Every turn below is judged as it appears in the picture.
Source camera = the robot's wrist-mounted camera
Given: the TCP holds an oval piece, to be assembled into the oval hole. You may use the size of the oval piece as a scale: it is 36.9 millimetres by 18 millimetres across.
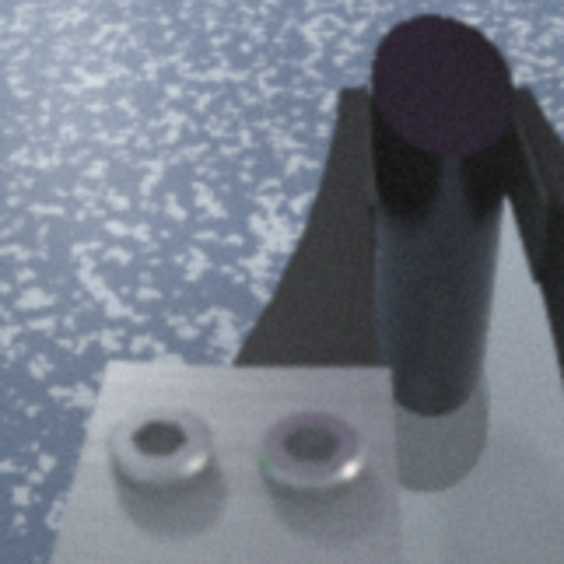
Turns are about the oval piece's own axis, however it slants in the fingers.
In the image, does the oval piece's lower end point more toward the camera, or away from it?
away
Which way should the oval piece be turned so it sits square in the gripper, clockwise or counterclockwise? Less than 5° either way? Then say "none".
none
